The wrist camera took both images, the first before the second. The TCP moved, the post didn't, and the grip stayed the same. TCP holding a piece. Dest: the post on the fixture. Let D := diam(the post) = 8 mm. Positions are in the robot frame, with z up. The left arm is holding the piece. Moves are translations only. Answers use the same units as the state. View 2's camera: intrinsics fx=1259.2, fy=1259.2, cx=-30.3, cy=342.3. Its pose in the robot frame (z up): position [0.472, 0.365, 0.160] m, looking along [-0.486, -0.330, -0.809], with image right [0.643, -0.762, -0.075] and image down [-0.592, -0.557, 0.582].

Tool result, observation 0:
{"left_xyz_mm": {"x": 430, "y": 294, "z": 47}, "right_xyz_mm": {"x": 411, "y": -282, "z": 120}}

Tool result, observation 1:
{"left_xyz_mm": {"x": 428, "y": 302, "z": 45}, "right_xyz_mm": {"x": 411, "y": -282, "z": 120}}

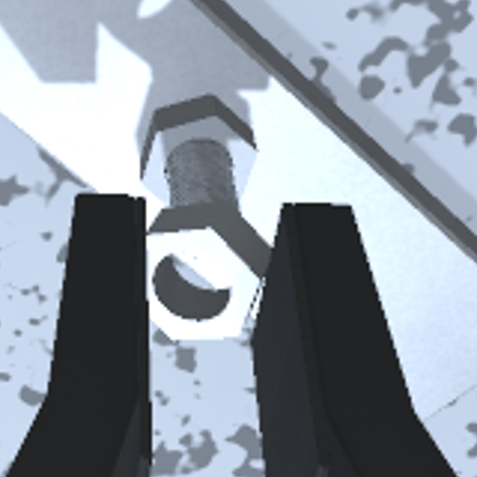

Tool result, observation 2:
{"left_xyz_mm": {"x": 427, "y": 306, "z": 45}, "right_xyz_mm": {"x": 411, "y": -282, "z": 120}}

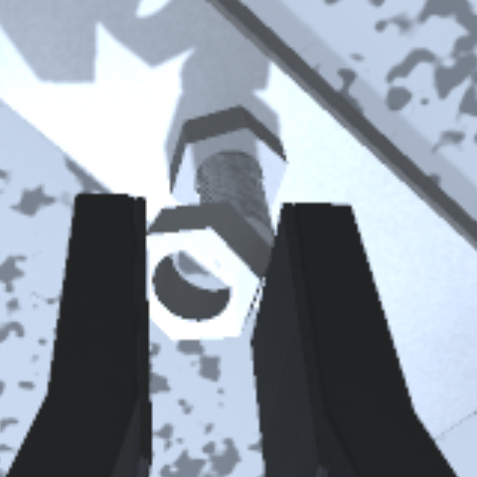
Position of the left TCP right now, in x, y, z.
{"x": 427, "y": 306, "z": 45}
